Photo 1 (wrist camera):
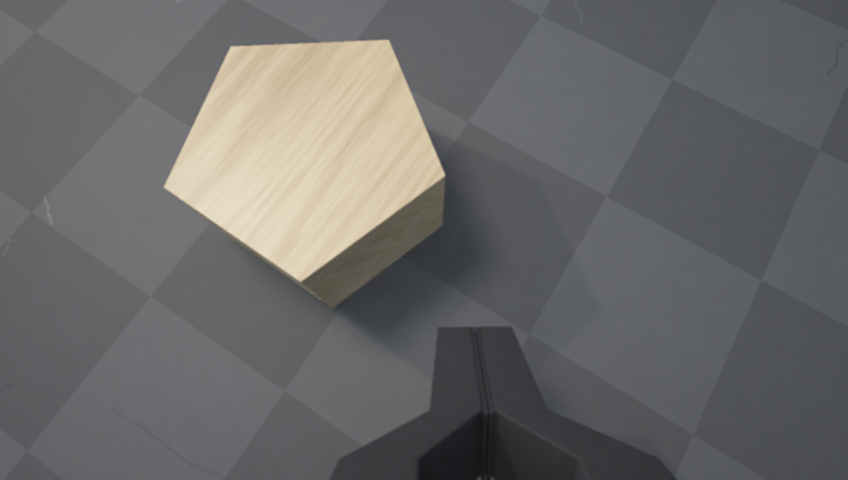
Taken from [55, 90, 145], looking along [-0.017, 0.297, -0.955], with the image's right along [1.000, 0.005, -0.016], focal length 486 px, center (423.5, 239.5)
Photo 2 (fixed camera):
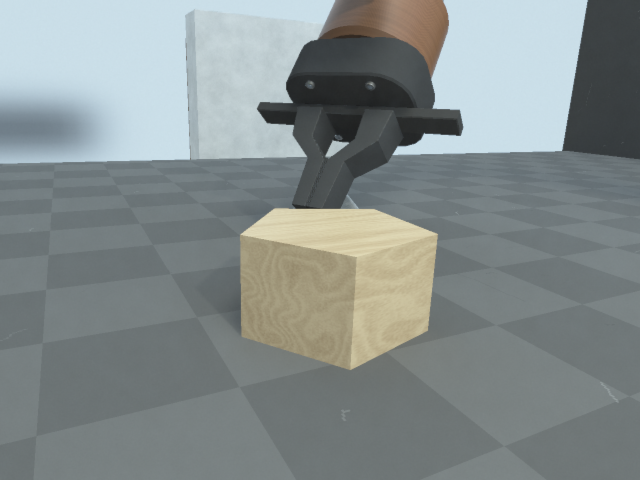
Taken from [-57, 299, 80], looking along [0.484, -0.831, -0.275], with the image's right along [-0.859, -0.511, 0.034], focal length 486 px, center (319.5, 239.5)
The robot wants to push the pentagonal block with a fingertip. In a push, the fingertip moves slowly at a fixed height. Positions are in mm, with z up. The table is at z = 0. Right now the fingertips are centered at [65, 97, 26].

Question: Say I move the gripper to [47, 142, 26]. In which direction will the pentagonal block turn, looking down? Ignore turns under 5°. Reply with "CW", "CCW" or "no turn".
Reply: CCW

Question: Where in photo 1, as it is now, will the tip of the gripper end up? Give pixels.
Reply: [403, 182]

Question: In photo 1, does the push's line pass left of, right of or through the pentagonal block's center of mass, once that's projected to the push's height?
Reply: Right of it

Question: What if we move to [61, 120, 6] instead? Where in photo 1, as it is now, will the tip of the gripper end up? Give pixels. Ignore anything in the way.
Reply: [451, 282]

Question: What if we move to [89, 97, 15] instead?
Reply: [562, 359]

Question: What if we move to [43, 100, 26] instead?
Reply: [382, 345]

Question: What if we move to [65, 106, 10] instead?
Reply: [468, 329]
